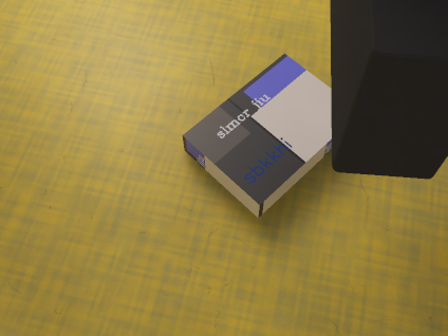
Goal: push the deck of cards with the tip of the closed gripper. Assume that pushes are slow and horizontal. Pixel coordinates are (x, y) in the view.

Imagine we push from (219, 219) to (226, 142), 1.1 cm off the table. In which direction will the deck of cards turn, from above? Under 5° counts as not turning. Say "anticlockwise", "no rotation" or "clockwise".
clockwise

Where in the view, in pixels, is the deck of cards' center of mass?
(272, 131)

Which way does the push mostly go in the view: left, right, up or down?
up
